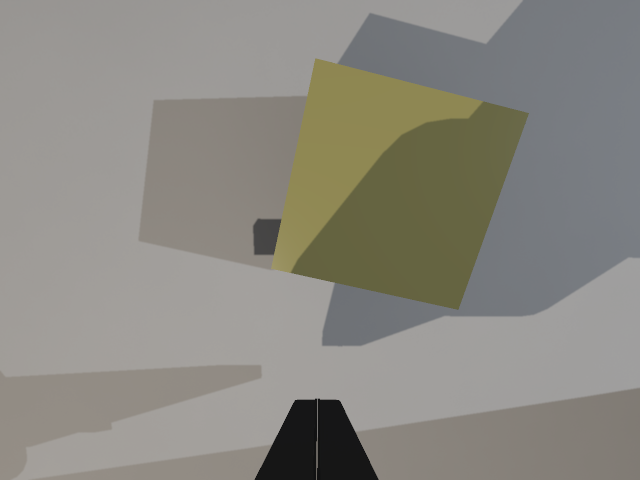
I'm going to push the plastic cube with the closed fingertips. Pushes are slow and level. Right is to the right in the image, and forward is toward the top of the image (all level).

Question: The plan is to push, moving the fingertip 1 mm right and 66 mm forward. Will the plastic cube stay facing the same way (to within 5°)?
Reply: No.

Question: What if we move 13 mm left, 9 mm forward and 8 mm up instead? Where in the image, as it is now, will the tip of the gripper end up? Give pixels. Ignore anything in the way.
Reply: [275, 399]

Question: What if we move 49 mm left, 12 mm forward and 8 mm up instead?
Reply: [155, 389]

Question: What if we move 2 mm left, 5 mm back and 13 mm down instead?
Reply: [311, 391]

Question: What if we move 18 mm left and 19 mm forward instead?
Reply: [262, 355]

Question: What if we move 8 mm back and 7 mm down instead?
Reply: [317, 409]
